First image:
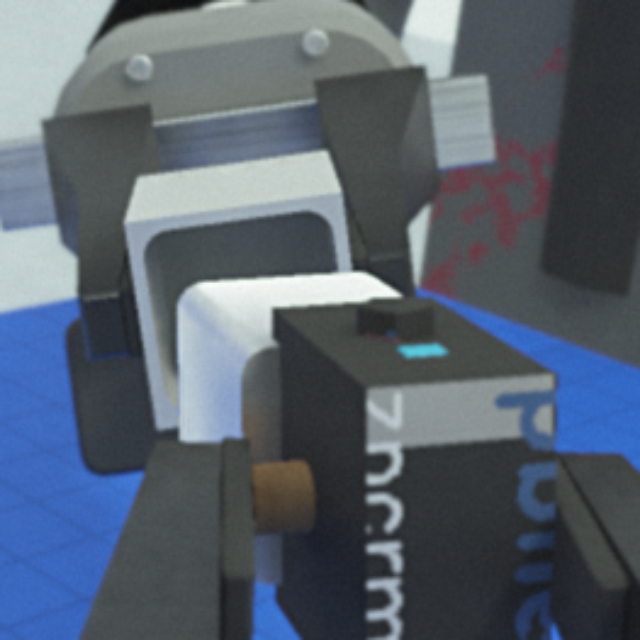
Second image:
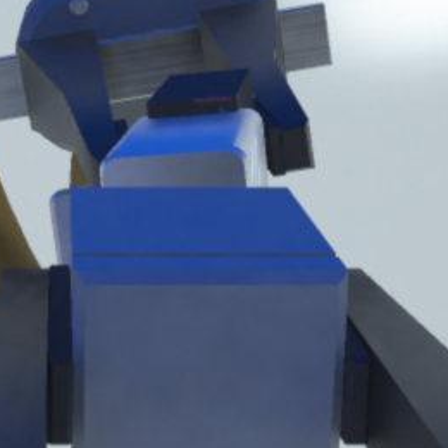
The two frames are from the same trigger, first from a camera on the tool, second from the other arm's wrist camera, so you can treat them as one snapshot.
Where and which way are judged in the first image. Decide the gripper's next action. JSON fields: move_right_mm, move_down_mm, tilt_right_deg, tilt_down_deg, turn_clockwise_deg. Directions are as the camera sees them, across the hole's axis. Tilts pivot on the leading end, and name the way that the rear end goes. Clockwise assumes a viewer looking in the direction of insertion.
{"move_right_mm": -3.0, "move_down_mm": 0.4, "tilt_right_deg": -13, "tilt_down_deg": 1, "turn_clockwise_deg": -7}
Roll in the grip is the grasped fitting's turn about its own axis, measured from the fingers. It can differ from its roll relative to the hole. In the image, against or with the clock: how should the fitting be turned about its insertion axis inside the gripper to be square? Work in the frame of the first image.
with the clock
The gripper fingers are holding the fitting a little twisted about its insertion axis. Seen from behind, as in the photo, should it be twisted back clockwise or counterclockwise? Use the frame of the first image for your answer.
Clockwise
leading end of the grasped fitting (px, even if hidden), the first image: (279, 378)
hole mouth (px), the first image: (247, 312)
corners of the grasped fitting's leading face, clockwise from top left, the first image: (179, 287), (375, 274), (375, 465), (184, 482)
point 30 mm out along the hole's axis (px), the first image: (251, 382)
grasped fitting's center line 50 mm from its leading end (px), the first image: (443, 540)
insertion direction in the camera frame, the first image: [0.01, -0.22, 0.97]
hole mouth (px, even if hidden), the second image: (176, 290)
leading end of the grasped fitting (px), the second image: (178, 223)
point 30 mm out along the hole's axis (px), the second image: (157, 223)
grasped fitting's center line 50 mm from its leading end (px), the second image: (214, 148)
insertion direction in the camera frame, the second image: [0.00, 0.21, -0.98]
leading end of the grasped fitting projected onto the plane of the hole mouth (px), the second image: (200, 289)
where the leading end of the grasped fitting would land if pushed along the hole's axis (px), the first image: (272, 310)
